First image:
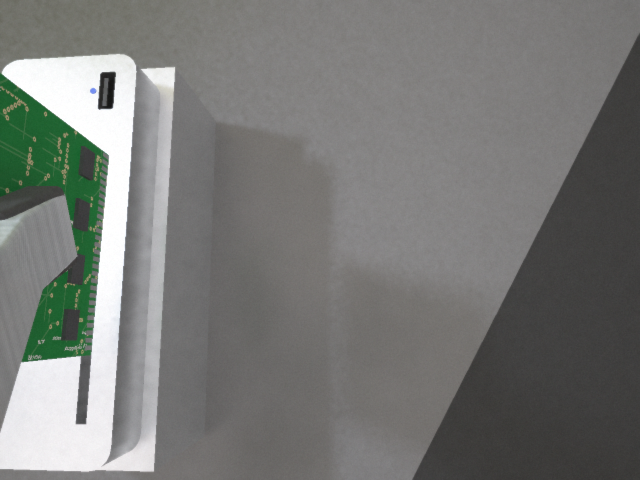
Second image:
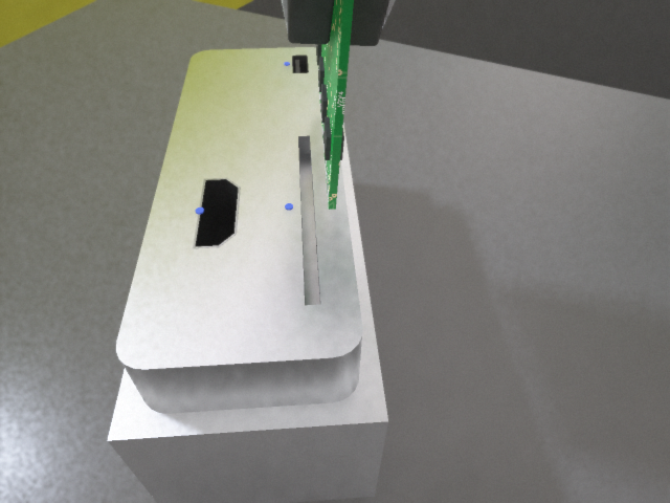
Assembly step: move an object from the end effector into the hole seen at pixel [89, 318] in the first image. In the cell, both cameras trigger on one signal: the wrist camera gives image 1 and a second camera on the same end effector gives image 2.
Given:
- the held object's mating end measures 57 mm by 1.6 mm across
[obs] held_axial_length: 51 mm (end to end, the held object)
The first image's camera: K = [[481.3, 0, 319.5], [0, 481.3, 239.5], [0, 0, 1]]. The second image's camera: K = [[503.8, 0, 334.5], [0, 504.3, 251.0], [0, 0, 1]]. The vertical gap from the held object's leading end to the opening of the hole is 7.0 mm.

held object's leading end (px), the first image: [98, 251]
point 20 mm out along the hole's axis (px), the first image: [43, 318]
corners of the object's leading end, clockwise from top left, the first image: [104, 158], [109, 158], [91, 351], [86, 351]
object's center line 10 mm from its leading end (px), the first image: [79, 245]
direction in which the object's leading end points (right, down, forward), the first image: [0.04, 0.18, 0.98]
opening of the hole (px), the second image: [307, 206]
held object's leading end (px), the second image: [325, 135]
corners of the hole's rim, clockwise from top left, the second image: [298, 136], [309, 135], [320, 304], [304, 305]
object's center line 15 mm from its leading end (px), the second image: [328, 80]
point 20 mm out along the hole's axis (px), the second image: [304, 135]
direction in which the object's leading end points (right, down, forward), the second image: [-0.06, 0.69, 0.72]
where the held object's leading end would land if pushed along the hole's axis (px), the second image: [325, 158]
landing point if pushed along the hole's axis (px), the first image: [111, 254]
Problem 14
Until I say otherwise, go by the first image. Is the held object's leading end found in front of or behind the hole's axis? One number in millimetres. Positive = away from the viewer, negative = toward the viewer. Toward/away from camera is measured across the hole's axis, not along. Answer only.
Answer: -2.9
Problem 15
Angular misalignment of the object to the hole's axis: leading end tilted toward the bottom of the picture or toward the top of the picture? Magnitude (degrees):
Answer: 1.2 deg down
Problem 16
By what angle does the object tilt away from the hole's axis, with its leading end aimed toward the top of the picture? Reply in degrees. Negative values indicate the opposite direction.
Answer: -1.2
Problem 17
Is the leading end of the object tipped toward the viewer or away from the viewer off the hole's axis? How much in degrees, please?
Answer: 3.3 deg away
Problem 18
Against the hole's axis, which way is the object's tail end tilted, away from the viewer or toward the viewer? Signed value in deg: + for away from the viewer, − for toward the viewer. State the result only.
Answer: -3.3
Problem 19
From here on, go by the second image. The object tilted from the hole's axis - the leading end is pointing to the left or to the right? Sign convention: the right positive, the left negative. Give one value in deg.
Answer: -3.5
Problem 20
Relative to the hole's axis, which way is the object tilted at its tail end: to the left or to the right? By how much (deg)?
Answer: 3.5 deg right
